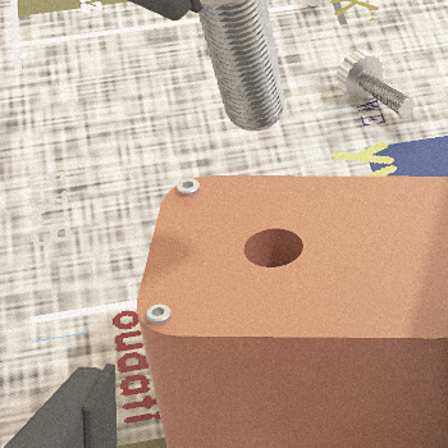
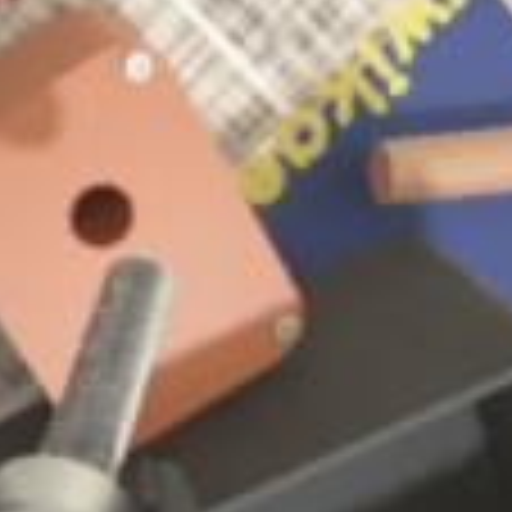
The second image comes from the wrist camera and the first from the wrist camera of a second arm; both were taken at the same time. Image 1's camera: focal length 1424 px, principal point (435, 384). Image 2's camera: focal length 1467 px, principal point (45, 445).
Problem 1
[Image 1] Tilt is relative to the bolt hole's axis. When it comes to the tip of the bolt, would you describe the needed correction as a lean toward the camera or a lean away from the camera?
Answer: Toward

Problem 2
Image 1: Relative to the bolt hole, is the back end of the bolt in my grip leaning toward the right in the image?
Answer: No

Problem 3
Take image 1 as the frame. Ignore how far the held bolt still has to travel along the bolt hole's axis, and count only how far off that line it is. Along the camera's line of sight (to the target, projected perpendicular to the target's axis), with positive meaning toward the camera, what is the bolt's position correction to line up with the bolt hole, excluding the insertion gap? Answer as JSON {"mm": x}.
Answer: {"mm": -1}
